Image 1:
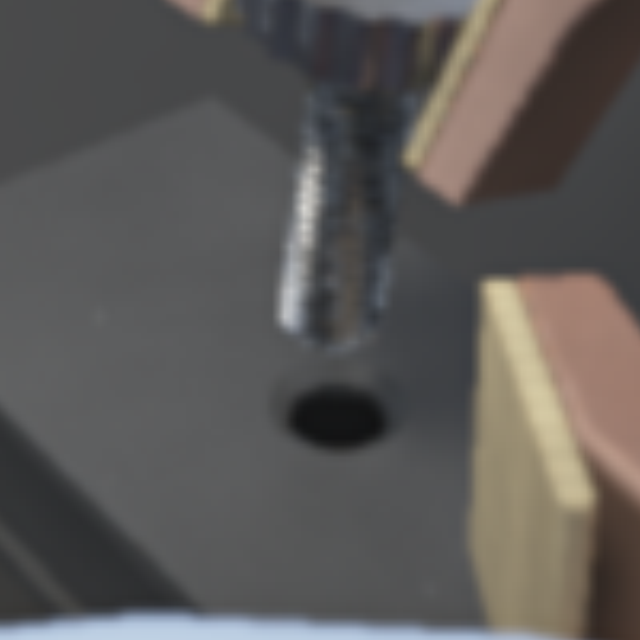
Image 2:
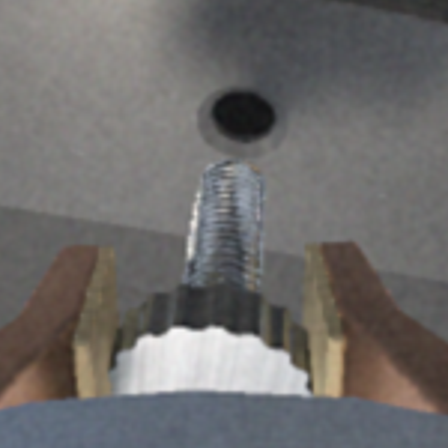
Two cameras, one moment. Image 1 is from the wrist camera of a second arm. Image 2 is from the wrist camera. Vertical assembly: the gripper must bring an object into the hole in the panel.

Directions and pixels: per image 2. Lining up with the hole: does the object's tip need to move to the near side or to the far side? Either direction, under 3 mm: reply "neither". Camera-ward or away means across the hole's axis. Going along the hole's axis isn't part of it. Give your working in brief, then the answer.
Image 2: tip at (233, 183), hole at (242, 123)
Image 1: tip at (329, 321), hole at (338, 404)
Let g be the gap along the axis, d the offset away from image 2's camera, and s the offset to the right in image 2
s ≈ 0.3 mm
In image 2 it looks 8.9 mm out along the axis: 0.62 g + 0.79 d = 8.9
In image 1 it looks 8.2 mm out along the axis: 0.75 g - 0.43 d - 0.51 s = 8.2
Solving: g = 12.1 mm, d = 1.7 mm
Final answer: neither
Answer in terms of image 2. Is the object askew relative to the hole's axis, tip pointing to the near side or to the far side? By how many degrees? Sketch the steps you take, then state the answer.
If it were straight, the object would be seen about 42° from end-on
It's seen about 38° from end-on
Its back end leans 42 - 38 = 4° to the near side, so its tip points to the far side
Final answer: 4° to the far side
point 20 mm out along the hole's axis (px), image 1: (344, 249)
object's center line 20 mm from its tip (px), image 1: (354, 149)
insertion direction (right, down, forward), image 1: [0.00, 0.74, 0.67]
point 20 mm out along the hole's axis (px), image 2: (226, 210)
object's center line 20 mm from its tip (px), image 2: (222, 276)
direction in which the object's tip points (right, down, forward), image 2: [0.06, -0.71, 0.70]
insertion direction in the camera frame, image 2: [0.11, -0.75, 0.65]
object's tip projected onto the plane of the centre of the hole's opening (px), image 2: (242, 132)
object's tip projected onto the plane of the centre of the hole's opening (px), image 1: (326, 413)
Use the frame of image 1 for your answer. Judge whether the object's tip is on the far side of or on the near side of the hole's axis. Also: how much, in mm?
1.4 mm to the near side
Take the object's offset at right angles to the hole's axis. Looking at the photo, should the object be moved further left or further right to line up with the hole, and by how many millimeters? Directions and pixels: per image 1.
Further right, 1.2 mm
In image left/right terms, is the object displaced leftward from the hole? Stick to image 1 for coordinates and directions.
Yes
